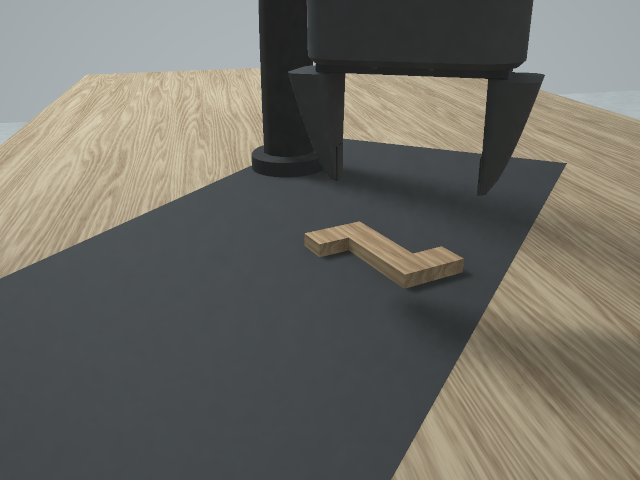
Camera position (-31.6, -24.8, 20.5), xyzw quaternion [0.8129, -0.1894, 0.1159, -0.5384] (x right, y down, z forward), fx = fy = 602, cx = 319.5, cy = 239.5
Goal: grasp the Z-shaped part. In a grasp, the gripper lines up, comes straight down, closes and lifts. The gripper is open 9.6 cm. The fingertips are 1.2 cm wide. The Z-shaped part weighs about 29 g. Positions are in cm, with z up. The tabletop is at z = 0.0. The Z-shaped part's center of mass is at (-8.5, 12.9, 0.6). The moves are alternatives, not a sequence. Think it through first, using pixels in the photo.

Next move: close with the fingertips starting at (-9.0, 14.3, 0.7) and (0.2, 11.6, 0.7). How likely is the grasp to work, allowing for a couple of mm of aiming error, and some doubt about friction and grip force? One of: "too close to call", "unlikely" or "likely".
Open fingertips: (365, 245) and (477, 236)
Their height above the table: 0.7 cm
Way in: a finger hits the Z-shaped part at (363, 237).
Answer: unlikely

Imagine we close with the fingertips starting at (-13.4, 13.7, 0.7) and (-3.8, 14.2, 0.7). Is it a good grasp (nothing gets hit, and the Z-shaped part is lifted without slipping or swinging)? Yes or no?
Open fingertips: (320, 259) and (420, 234)
Their height above the table: 0.7 cm
Way in: clear.
The fingers overlap it by 0.5 cm from their tips.
Width at the pads: 2.6 cm
Once gripped, the pads press on it head-on.
Weight: about 29 g
Center of mass: (379, 251), 1.0 cm horizontally from the middle of where it's gripped
The pads can hold that.
Answer: Yes

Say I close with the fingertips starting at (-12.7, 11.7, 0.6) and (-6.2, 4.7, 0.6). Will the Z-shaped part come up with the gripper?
Open fingertips: (340, 267) and (469, 287)
Their height above the table: 0.6 cm
Way in: clear.
The fingers overlap it by 0.5 cm from their tips.
They meet a corner or a slope.
That's too steep for friction to hold.
Answer: No.

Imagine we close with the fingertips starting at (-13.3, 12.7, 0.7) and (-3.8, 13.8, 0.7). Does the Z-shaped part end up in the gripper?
Open fingertips: (327, 263) and (422, 235)
Their height above the table: 0.7 cm
Way in: clear.
The fingers overlap it by 0.5 cm from their tips.
Width at the pads: 2.7 cm
Once gripped, the pads press on it head-on.
Weight: about 29 g
Center of mass: (379, 251), 0.4 cm horizontally from the middle of where it's gripped
The pads can hold that.
Answer: Yes.

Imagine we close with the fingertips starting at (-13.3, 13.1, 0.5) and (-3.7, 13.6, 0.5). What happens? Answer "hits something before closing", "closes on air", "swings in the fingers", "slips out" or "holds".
Open fingertips: (325, 262) and (424, 238)
Their height above the table: 0.5 cm
Way in: clear.
The fingers overlap it by 0.6 cm from their tips.
Width at the pads: 2.6 cm
Once gripped, the pads press on it head-on.
Weight: about 29 g
Center of mass: (379, 251), 0.5 cm horizontally from the middle of where it's gripped
The pads can hold that.
Answer: holds
